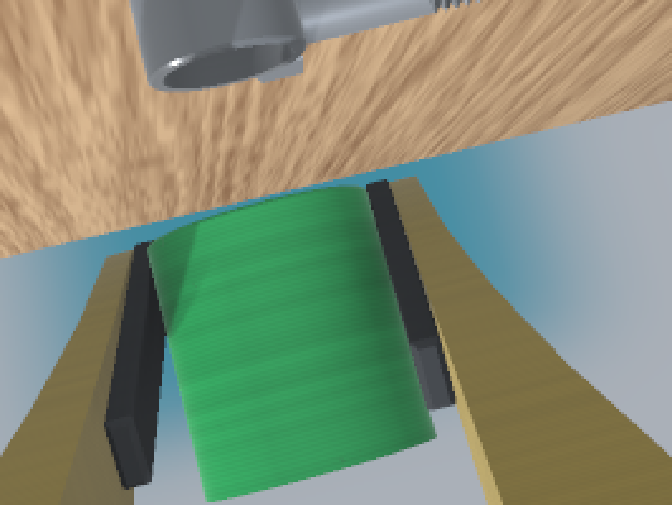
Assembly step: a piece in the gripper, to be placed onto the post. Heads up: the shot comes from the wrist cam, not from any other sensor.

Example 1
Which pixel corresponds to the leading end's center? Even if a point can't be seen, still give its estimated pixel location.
(256, 218)
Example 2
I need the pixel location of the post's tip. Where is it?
(228, 67)
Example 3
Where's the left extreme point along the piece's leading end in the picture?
(146, 248)
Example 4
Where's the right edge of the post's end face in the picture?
(307, 47)
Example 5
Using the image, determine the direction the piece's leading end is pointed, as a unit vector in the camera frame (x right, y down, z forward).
[-0.26, -0.92, 0.30]
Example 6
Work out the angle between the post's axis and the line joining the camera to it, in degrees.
77
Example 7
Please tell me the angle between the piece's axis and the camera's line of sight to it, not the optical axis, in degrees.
83
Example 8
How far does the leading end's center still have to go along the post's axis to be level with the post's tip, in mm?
15 mm
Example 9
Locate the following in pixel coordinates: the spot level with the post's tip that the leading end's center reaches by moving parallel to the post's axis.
(220, 67)
